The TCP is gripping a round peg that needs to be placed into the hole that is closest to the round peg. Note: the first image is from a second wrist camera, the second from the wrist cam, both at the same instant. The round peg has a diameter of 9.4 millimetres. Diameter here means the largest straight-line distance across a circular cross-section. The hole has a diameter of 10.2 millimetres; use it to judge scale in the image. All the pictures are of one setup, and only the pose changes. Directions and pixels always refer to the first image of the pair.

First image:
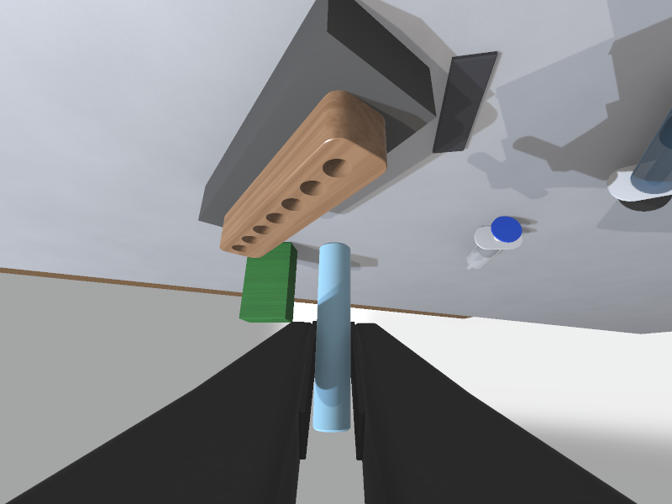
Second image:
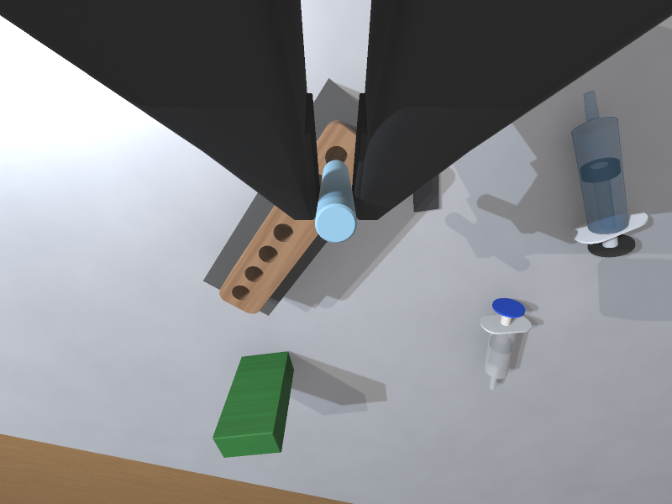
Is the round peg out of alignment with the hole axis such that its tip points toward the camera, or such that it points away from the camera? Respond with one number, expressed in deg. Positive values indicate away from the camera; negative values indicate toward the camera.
0
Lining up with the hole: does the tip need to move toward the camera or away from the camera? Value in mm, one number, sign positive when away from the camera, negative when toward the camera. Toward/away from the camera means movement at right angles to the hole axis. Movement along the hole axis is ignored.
0
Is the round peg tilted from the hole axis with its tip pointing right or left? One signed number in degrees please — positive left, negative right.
0
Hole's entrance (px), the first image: [337, 168]
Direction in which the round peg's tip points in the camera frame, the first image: [0.02, -0.93, 0.37]

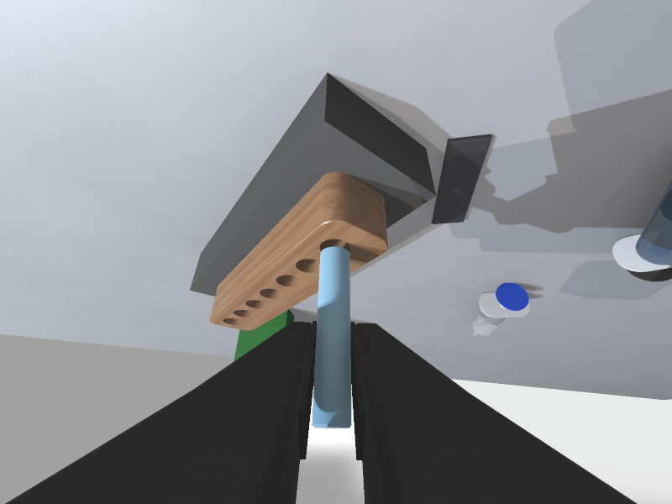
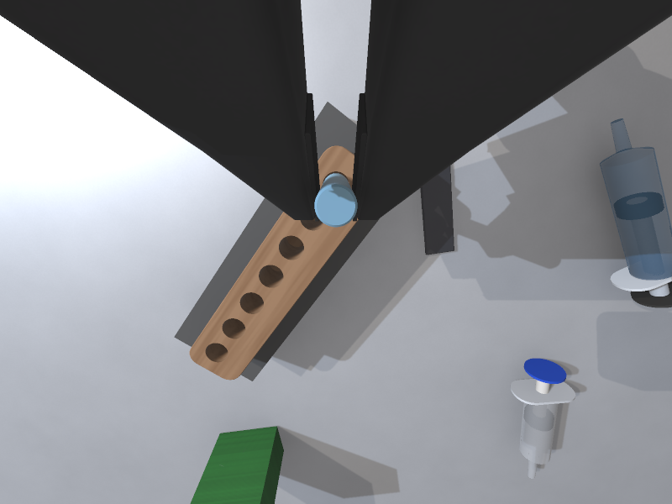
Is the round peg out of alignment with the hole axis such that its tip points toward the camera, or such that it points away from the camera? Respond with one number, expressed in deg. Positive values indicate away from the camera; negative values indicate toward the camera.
0
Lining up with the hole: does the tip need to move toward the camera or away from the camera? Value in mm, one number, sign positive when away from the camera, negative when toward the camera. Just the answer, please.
0
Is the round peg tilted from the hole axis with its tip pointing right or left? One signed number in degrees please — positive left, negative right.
0
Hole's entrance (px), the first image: [335, 248]
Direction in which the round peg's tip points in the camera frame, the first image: [0.01, -0.85, 0.53]
